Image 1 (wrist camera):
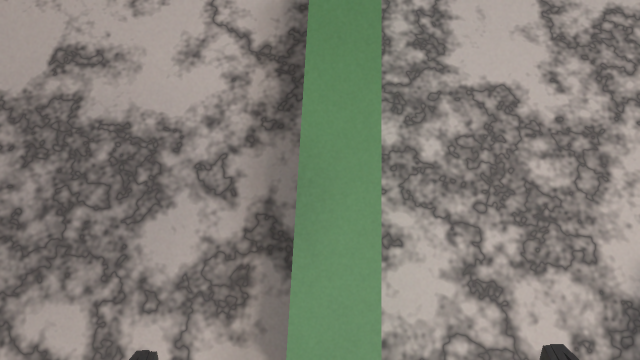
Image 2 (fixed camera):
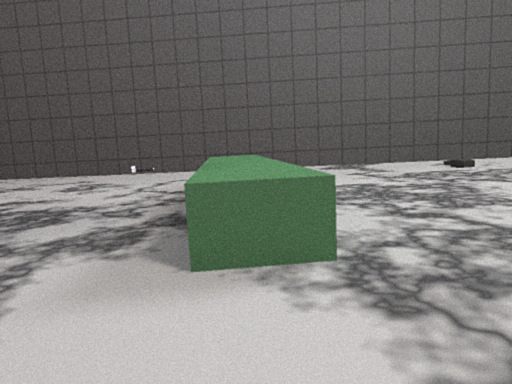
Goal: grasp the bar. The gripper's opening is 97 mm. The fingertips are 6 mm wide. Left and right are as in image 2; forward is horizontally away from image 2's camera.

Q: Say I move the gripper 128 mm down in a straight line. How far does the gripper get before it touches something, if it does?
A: About 118 mm
